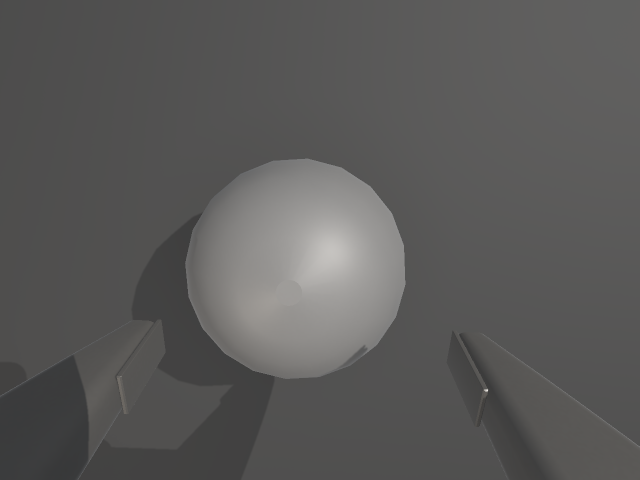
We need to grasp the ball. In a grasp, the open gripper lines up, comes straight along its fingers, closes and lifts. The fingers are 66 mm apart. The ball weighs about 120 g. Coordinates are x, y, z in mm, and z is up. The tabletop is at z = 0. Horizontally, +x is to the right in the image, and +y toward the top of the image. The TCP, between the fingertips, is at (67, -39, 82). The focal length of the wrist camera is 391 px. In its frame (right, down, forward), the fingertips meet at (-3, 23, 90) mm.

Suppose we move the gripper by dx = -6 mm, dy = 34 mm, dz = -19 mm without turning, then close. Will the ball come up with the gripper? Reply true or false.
false

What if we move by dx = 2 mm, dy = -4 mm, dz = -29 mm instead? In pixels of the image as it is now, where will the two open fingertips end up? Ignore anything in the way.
(207, 316) and (423, 324)

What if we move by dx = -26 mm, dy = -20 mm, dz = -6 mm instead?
(73, 402) and (334, 412)

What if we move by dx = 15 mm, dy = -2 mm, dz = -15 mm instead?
(241, 323) and (486, 332)
